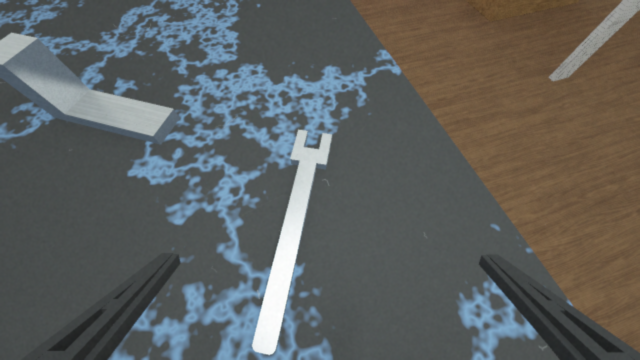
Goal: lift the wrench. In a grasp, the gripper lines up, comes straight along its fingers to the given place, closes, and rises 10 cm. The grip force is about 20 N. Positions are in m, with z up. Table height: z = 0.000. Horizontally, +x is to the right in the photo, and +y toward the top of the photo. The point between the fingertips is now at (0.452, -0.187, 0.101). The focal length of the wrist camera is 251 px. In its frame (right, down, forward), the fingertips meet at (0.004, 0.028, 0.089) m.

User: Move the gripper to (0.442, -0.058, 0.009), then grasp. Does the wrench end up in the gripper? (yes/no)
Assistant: no
